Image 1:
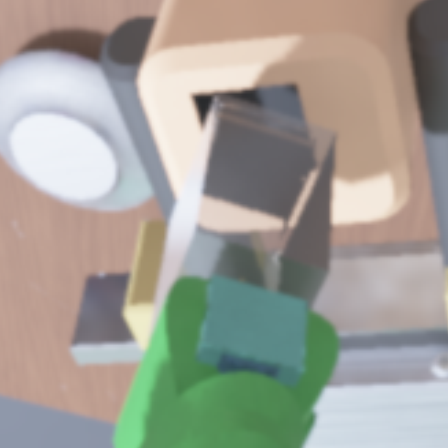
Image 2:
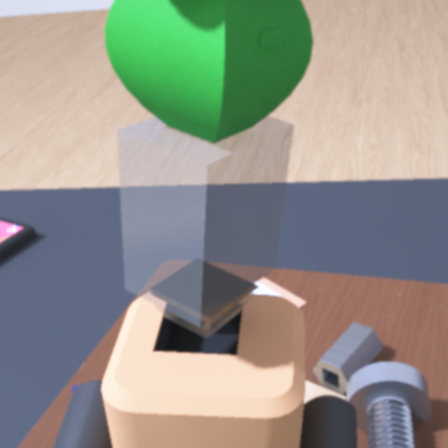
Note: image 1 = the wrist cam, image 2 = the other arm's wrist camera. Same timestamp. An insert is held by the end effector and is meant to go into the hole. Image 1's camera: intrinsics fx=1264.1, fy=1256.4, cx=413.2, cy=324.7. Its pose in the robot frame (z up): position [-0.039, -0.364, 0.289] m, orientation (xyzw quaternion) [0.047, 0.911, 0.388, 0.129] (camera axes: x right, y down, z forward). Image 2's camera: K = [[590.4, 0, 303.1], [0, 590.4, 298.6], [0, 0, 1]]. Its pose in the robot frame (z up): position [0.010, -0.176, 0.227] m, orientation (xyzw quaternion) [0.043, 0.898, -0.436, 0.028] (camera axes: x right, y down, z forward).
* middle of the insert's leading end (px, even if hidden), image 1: (255, 141)
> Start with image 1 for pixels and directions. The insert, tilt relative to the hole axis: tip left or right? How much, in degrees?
3° left
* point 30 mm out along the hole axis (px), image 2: (193, 184)
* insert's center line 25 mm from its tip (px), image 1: (241, 255)
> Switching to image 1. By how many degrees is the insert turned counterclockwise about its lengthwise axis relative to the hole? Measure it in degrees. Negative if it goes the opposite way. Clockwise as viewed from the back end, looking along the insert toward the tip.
-31
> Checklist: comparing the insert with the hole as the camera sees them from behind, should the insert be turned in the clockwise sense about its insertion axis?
No
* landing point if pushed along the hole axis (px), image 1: (257, 130)
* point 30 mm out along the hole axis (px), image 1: (224, 276)
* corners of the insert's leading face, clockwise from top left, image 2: (165, 317), (198, 294), (237, 313), (207, 338)
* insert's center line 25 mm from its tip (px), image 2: (207, 196)
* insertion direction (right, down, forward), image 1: [0.04, -0.71, 0.70]
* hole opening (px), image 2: (200, 326)
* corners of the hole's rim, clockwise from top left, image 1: (189, 93), (297, 82), (318, 169), (216, 178)
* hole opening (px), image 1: (255, 132)
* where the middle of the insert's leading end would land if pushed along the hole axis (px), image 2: (202, 325)
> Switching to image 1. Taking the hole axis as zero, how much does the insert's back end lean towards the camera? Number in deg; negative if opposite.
3
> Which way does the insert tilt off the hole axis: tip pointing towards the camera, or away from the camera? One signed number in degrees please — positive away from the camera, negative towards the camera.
3
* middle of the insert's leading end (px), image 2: (202, 315)
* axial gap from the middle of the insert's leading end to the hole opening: 2 mm
